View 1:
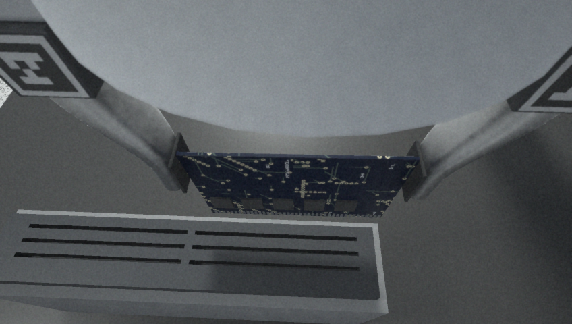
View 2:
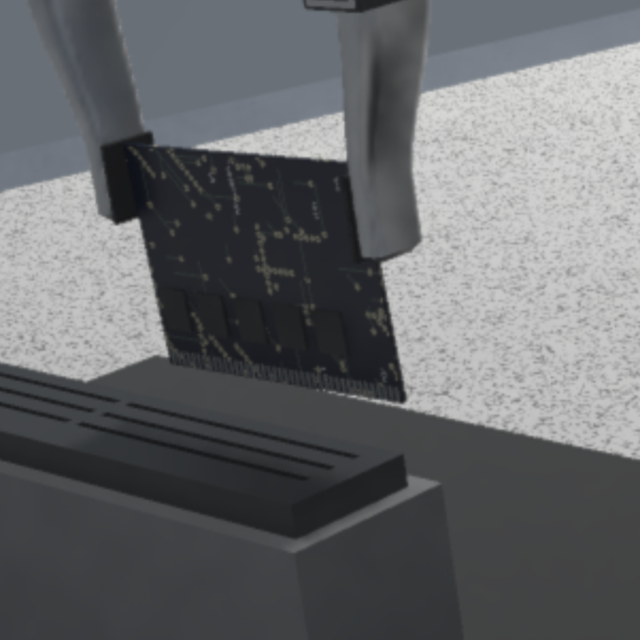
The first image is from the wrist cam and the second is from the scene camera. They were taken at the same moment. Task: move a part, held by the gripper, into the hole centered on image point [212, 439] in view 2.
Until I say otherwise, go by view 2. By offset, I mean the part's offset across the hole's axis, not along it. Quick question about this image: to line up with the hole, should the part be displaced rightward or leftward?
It should be displaced leftward.
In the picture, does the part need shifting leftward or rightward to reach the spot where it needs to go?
It needs shifting leftward.
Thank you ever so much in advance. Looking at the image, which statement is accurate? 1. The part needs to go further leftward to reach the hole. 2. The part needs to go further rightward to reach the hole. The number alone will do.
1
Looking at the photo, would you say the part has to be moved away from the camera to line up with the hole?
No
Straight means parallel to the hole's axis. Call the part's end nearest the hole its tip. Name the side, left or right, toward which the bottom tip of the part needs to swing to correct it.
left
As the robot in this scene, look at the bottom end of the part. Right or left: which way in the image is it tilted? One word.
right
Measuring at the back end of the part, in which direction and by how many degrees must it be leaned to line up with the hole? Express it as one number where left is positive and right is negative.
-2°
